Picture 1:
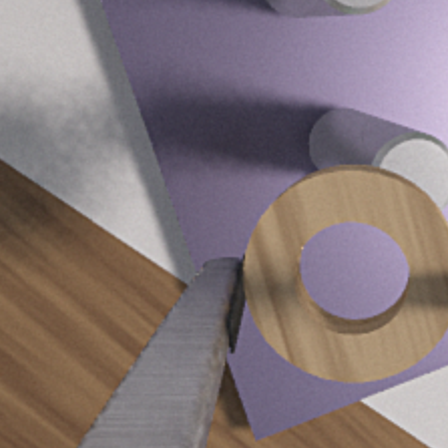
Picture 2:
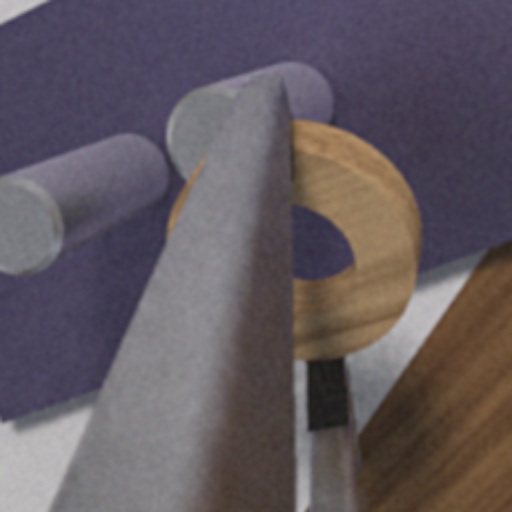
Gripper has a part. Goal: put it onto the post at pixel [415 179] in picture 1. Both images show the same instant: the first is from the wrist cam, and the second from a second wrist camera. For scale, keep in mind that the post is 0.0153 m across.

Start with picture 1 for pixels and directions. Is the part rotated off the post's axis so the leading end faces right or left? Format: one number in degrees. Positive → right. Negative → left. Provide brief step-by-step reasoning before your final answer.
Leading end at (354, 266)
10 mm back along its center line: (350, 283)
If it were straight, that would be at (373, 284)
The difference has a component of 21.4 px left
At about 6.73 px/mm, that's 21.4 / 6.73 = 3.2 mm
Its tail end leans asin(3.2 / 10) = 19° that way, so its leading end points right
Final answer: 19

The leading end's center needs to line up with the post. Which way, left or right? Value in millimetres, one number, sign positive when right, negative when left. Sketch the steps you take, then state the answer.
Leading end at (354, 266), post at (415, 179)
Gap along the axis ≈ 6.1 mm
Pushed straight on, it lands at (344, 256)
Its miss has a component of 70.9 px left
Scale that way ≈ 5.93 px/mm
Offset = 70.9 / 5.93 = 12.0 mm
Final answer: 12.0

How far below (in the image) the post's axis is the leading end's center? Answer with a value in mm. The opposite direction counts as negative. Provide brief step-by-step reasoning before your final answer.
Leading end at (354, 266), post at (415, 179)
Gap along the axis ≈ 6.1 mm
Pushed straight on, it lands at (344, 256)
Its miss has a component of 72.4 px down in the image
Scale that way ≈ 6.05 px/mm
Offset = 72.4 / 6.05 = 12.0 mm
Final answer: 12.0
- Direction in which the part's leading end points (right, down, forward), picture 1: [0.05, -0.20, 0.98]
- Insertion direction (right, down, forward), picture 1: [-0.27, -0.23, 0.94]
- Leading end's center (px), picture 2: (301, 227)
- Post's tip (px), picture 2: (216, 141)
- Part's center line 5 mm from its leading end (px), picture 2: (293, 248)
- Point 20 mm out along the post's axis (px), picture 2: (165, 165)
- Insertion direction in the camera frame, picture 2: [0.22, -0.20, 0.96]
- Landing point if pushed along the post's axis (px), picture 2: (311, 217)

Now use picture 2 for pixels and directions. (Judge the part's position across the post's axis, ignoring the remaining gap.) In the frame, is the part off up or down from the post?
down

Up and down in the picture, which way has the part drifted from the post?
Down
